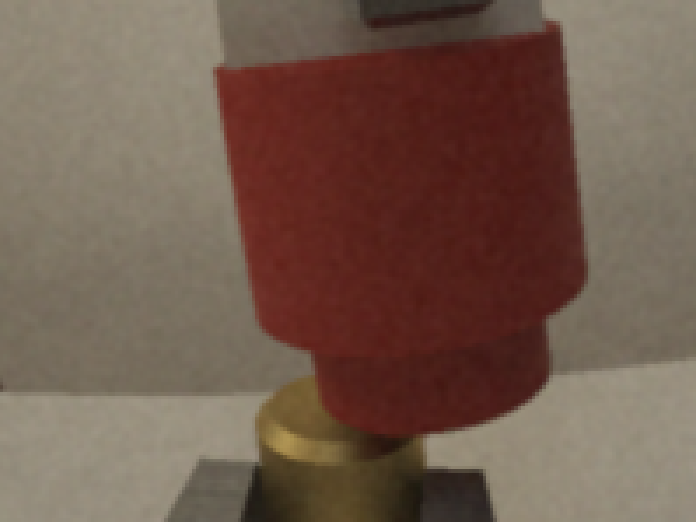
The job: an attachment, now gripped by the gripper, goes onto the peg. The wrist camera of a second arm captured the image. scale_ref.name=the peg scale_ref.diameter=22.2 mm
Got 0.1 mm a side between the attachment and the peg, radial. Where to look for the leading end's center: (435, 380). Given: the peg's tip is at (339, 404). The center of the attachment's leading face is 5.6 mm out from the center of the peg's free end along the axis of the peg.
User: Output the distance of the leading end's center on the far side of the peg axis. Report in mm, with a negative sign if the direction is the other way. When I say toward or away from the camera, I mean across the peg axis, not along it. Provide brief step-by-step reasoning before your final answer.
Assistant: Leading end at (435, 380), peg at (339, 404)
Gap along the axis ≈ 5.6 mm
Pushed straight on, it lands at (435, 418)
Its miss has a component of 16.3 px to the near side
Scale that way ≈ 4.02 px/mm
Offset = 16.3 / 4.02 = 4.1 mm
Answer: -4.1
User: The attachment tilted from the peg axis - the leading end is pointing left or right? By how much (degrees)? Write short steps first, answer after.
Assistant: Leading end at (435, 380)
30 mm back along its center line: (401, 147)
If it were straight, that would be at (432, 150)
The difference has a component of 30.1 px left
At about 8.68 px/mm, that's 30.1 / 8.68 = 3.5 mm
Its tail end leans asin(3.5 / 30) = 7° that way, so its leading end points right
Answer: right, 7°
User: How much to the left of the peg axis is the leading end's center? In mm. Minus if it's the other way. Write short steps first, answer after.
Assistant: Leading end at (435, 380), peg at (339, 404)
Gap along the axis ≈ 5.6 mm
Pushed straight on, it lands at (435, 418)
Its miss has a component of 96.0 px right
Scale that way ≈ 7.83 px/mm
Offset = 96.0 / 7.83 = 12.3 mm
Answer: -12.3
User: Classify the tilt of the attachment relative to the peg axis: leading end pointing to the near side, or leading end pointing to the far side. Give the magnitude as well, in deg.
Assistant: near side, 5°
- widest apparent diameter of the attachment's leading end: 233 px
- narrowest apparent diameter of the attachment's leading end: 99 px
